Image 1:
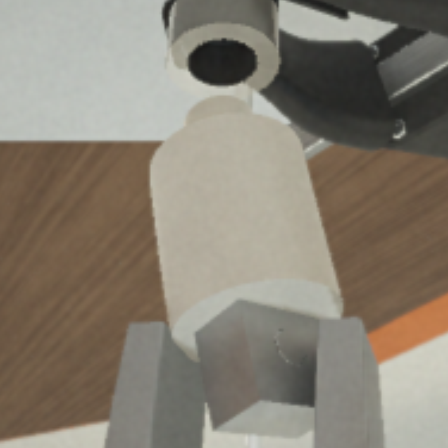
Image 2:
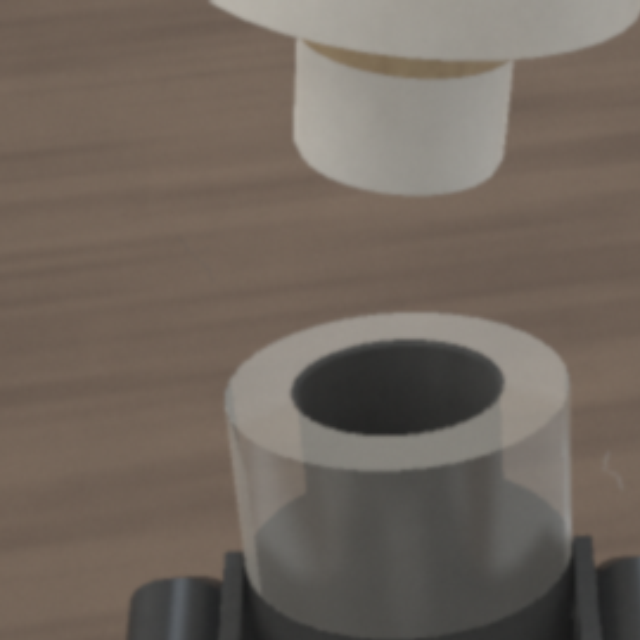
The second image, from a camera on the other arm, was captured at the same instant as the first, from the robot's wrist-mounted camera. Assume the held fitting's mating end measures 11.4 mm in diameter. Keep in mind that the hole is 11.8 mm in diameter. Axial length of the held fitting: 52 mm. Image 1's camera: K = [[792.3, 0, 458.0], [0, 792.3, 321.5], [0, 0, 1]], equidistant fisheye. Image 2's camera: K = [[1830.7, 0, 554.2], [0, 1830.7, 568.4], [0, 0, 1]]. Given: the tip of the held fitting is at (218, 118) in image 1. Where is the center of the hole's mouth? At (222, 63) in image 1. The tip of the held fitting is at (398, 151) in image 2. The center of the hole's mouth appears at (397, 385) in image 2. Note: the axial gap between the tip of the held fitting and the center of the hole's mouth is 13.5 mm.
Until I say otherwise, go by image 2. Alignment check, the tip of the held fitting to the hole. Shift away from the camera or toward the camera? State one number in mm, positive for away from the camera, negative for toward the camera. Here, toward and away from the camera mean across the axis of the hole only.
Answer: -1.3
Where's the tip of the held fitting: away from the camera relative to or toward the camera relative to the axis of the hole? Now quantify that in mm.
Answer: away, 1.3 mm
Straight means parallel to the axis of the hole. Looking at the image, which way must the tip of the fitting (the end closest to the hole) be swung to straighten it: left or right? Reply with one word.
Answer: right
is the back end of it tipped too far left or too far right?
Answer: right
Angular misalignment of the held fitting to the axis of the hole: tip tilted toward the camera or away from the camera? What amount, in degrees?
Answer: away, 4.4°
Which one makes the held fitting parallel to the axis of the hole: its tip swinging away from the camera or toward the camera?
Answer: toward
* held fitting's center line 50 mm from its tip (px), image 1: (276, 407)
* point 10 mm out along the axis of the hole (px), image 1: (221, 107)
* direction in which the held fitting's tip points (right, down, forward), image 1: [-0.30, -0.87, 0.39]
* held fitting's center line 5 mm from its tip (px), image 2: (405, 63)
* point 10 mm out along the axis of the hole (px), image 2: (386, 222)
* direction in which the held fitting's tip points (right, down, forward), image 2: [-0.12, 0.80, 0.59]
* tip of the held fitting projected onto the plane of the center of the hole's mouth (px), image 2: (413, 374)
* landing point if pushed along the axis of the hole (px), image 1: (219, 57)
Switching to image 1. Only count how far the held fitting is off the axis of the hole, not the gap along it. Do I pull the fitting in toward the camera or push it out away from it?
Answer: Push it out away from the camera, 1.5 mm.
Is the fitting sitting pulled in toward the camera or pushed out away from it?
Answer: Pulled in toward the camera, 1.5 mm.
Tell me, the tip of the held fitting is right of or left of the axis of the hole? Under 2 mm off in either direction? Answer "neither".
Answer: neither
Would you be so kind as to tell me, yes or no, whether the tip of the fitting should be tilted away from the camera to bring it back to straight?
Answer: No
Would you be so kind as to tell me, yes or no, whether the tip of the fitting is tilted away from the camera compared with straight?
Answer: Yes
